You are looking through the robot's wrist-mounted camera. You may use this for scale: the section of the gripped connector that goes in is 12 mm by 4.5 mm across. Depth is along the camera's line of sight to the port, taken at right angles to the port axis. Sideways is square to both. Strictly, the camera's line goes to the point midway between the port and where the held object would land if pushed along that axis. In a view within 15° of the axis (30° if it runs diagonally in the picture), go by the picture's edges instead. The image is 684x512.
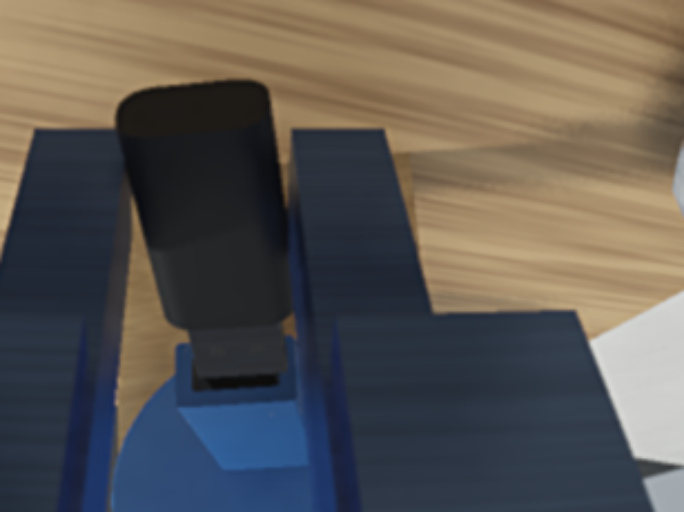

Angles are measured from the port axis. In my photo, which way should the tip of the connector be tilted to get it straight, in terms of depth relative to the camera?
Away from the camera

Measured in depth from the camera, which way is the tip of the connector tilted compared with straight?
Toward the camera

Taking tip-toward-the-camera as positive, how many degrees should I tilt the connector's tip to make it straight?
-20.1 degrees

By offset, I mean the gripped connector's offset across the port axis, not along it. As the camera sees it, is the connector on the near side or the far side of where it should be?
the near side

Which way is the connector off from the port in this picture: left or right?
right

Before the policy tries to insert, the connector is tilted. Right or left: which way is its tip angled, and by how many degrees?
Left, 9.1 degrees
